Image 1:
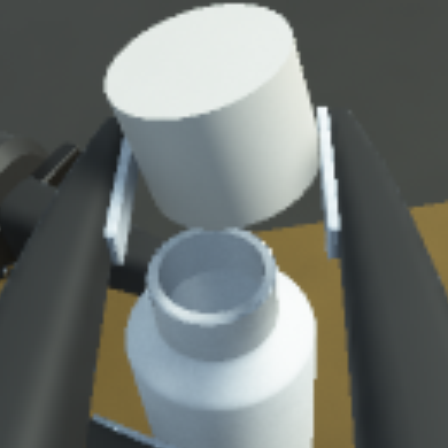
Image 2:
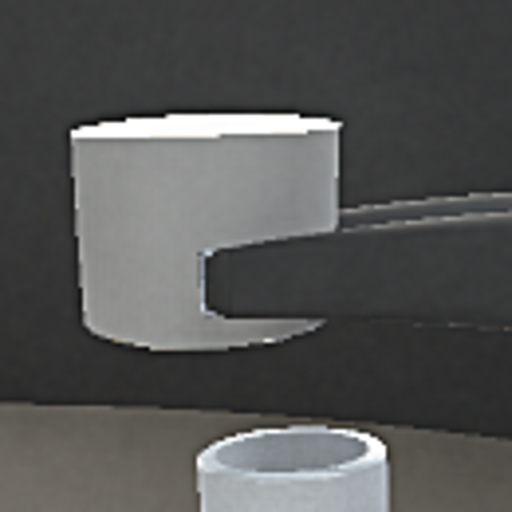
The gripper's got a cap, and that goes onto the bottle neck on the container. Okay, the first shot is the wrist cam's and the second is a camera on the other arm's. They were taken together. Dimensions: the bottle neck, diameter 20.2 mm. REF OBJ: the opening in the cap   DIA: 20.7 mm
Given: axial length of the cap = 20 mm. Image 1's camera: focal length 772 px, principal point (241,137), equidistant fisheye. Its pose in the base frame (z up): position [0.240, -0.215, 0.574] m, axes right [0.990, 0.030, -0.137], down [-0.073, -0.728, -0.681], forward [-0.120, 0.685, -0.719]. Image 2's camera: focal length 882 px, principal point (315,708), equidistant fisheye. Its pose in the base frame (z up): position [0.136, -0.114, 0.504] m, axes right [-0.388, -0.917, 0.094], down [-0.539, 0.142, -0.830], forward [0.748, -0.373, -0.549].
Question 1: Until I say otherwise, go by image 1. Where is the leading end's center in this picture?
(235,167)
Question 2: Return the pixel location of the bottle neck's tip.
(211,270)
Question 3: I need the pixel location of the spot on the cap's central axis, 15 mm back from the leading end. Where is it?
(207,85)
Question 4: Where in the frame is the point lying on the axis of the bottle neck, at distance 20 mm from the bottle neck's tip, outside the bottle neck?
(198,175)
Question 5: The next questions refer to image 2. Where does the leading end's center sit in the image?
(208,310)
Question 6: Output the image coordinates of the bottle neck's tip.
(291,449)
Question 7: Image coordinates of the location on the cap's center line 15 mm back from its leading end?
(205,170)
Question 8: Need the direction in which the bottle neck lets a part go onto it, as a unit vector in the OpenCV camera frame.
[0.04, 0.84, 0.53]
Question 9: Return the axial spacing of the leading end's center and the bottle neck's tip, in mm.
15.4 mm
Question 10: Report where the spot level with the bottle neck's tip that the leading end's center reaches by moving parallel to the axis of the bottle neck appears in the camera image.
(219,450)
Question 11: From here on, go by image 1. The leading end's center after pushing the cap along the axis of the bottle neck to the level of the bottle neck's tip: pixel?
(241,238)
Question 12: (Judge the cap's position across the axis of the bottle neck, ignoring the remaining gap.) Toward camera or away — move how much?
6.0 mm toward the camera.
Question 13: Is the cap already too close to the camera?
No
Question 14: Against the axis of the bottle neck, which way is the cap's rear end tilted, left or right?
Left
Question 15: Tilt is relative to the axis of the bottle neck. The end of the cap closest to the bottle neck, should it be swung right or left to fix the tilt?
It should be swung left.
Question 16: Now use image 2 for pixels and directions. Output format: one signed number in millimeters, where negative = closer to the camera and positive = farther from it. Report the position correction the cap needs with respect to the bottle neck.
-2.1
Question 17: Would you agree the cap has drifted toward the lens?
No
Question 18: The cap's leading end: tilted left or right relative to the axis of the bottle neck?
Left
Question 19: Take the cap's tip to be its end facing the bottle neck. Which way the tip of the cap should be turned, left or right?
It should be turned to the right.
